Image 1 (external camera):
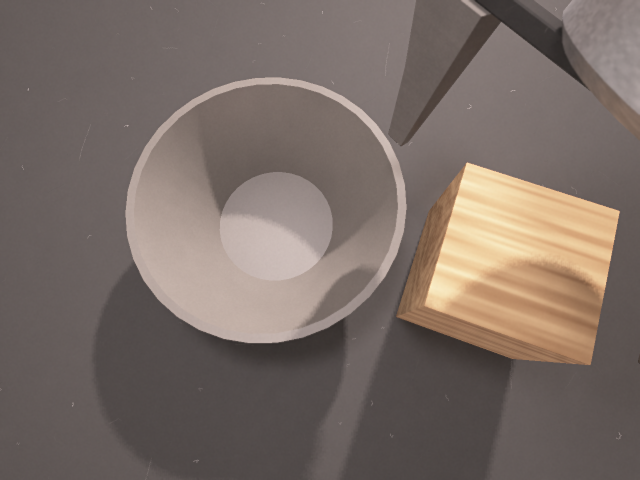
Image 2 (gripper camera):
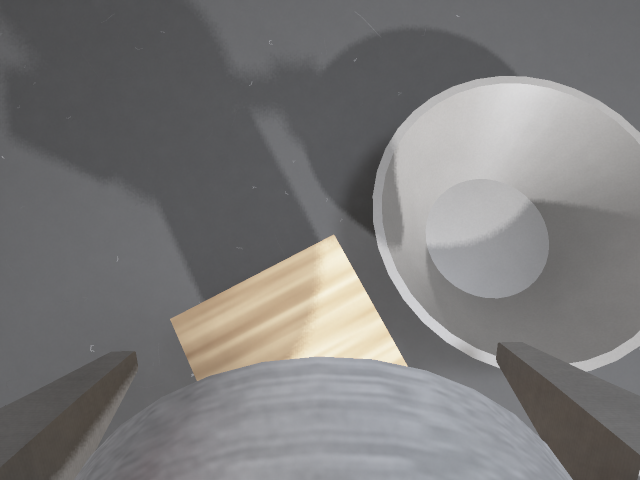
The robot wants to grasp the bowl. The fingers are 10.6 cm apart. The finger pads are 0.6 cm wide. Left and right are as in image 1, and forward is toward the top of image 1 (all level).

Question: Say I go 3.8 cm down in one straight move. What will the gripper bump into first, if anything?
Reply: The bowl
